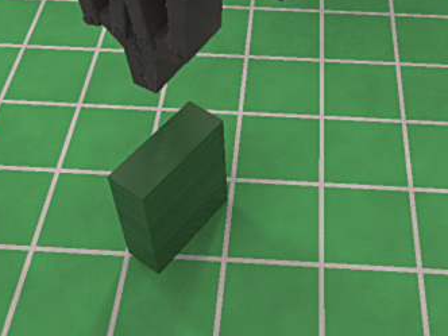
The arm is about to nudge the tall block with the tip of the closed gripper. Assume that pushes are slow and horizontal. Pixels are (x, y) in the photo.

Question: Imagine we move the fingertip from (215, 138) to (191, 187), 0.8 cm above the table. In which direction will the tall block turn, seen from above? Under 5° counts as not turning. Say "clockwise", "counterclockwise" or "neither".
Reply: neither
